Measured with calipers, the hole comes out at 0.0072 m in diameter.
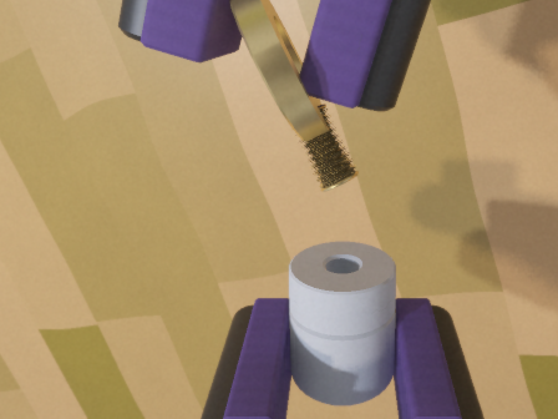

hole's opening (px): [342, 263]
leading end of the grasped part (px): [340, 182]
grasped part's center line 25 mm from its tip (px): [261, 18]
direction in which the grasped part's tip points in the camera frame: [0.43, 0.90, -0.01]
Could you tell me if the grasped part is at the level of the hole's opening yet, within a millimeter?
no
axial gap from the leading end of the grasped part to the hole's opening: 25 mm
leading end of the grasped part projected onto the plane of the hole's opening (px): [340, 351]
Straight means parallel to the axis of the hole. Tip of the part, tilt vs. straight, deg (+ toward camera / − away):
9°
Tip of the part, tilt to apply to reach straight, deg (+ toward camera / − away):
-9°
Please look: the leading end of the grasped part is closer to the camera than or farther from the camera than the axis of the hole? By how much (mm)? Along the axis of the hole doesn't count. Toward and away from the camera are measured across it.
closer, 26 mm
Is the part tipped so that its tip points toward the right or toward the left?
Its tip points toward the right.
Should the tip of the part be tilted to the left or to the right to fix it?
The tip should be tilted to the left.
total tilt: 27°
